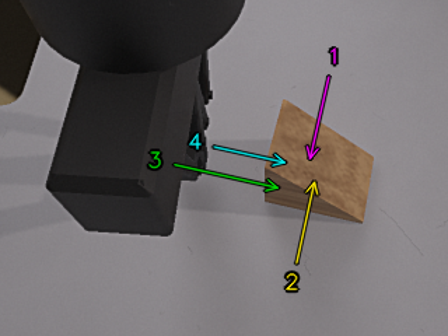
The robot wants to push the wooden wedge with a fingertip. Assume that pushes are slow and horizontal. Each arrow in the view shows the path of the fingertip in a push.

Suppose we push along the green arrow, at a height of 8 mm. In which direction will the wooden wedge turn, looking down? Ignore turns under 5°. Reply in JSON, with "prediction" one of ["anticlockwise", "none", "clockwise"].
{"prediction": "anticlockwise"}
